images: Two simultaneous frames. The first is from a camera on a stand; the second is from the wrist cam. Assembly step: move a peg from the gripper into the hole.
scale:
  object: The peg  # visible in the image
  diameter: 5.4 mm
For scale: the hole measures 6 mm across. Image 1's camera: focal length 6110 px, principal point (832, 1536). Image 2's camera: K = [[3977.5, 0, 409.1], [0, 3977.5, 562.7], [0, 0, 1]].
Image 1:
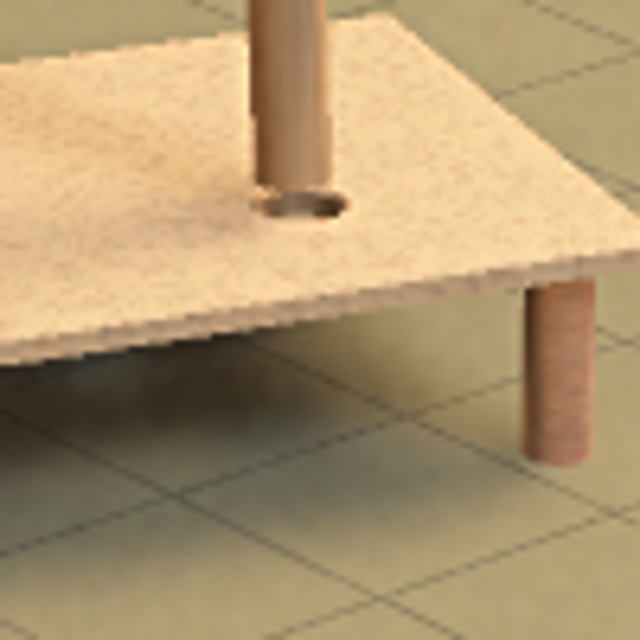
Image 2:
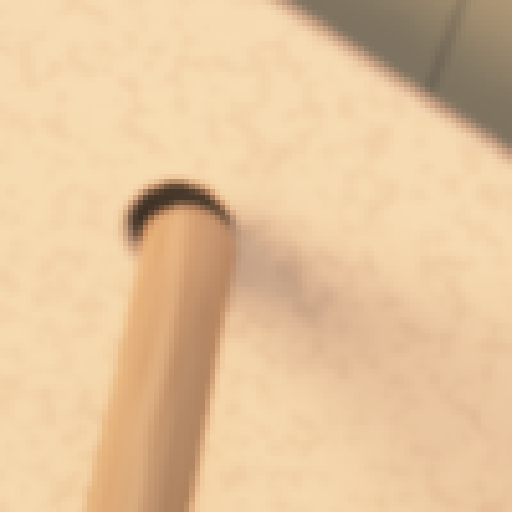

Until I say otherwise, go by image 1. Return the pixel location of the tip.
(293, 180)
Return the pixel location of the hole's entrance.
(300, 203)
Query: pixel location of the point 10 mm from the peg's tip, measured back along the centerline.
(287, 34)
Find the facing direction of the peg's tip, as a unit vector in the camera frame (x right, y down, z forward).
[0.00, 0.88, 0.48]
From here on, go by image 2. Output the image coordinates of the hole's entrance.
(178, 231)
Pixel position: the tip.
(189, 248)
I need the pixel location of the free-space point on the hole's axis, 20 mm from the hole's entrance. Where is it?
(162, 399)
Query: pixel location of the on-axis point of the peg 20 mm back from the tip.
(151, 442)
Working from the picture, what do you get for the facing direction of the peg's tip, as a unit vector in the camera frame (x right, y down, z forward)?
[0.05, -0.58, 0.81]
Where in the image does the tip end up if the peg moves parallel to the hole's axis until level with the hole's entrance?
(190, 233)
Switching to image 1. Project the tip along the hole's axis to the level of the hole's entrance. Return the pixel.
(293, 206)
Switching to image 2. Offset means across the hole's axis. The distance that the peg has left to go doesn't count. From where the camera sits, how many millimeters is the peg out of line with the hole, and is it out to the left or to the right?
1 mm, to the right
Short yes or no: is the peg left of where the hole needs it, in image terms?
No
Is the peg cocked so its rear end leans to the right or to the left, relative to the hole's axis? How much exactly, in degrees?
Left, 3.0 deg
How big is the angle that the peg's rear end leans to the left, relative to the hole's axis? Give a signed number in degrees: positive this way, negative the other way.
3.0
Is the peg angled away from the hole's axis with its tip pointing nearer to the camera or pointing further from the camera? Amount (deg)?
Nearer, 4.7 deg
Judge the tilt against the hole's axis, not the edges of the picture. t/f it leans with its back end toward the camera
false
